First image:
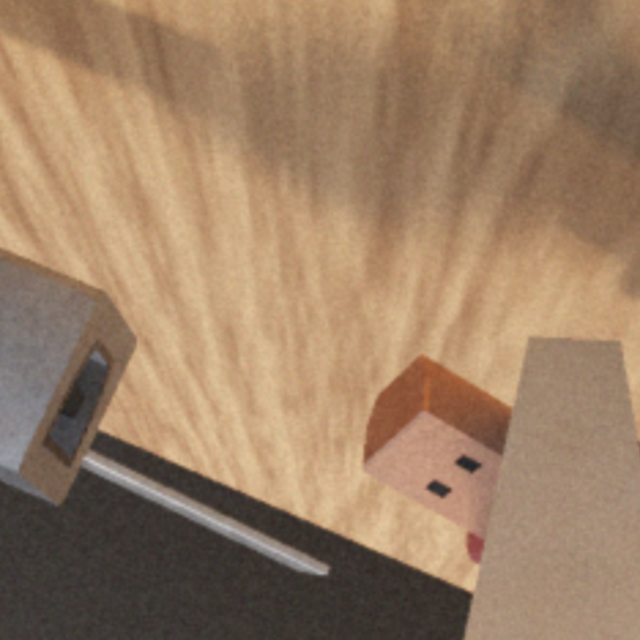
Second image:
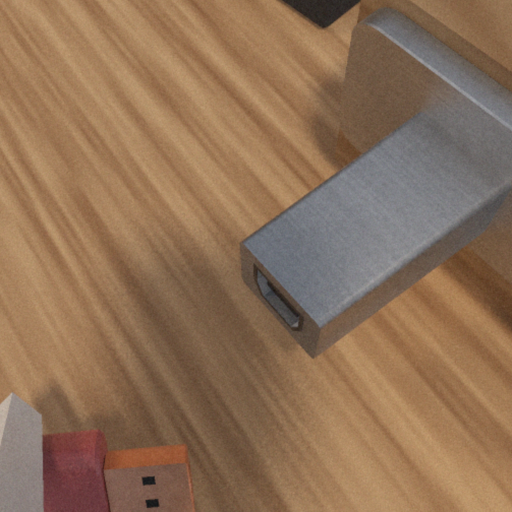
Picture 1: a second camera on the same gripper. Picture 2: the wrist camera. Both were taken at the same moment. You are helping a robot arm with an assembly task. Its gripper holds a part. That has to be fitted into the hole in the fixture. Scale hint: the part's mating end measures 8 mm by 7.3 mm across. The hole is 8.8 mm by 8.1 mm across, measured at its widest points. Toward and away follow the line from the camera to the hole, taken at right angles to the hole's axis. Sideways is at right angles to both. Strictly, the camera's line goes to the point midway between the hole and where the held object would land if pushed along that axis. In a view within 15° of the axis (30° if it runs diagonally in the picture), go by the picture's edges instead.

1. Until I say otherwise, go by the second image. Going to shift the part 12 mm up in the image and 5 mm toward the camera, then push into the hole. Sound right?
Not yet. Tilt the part's back end 30° down in the image and 5° toward the camera, pivoting on its tip. Twist it 39° counterclockwise, as seen from its back end. Then make that move, and guide it straight in.
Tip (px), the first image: [395, 406]
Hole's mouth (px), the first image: [81, 402]
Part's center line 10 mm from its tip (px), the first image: [499, 467]
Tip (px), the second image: [190, 474]
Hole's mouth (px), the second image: [277, 301]
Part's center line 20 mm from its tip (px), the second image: [54, 486]
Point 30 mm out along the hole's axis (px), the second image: [109, 425]
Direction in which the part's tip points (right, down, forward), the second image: [0.98, -0.14, -0.15]
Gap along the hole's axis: 25 mm
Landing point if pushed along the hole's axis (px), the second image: [325, 373]
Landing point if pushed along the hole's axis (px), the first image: [96, 281]
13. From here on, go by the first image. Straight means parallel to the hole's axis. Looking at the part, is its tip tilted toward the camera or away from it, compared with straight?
toward
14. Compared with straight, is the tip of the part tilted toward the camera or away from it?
The tip is tilted 29° toward the camera.
